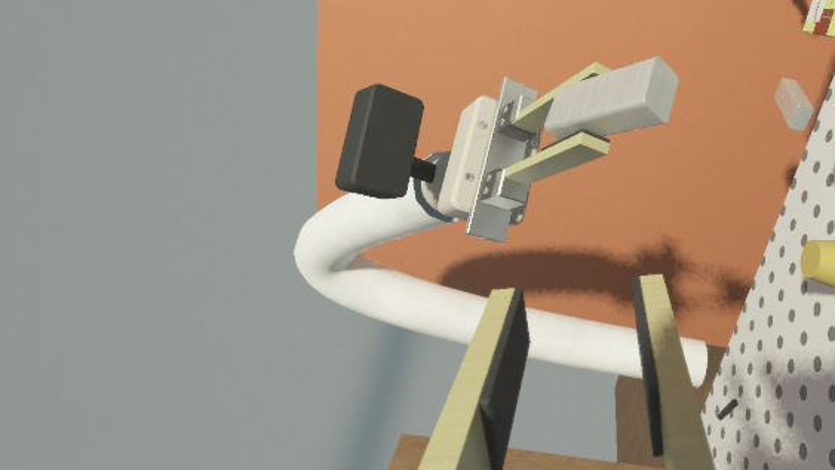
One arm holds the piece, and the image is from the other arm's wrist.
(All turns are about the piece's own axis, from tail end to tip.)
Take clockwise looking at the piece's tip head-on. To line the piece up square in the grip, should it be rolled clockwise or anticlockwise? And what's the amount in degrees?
anticlockwise, 9 deg

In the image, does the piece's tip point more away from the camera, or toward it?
toward

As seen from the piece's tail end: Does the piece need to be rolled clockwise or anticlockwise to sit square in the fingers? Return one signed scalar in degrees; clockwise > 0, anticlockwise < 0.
9

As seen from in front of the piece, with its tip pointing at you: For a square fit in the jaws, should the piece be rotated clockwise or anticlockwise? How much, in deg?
anticlockwise, 9 deg

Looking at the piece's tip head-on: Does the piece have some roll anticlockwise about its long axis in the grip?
no
